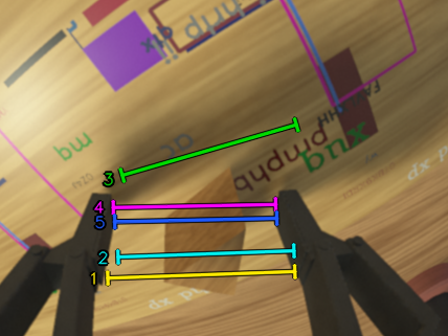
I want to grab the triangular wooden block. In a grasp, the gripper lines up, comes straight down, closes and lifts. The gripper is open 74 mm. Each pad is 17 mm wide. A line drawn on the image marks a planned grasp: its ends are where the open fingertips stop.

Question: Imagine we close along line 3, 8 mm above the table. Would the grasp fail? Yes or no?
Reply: Yes
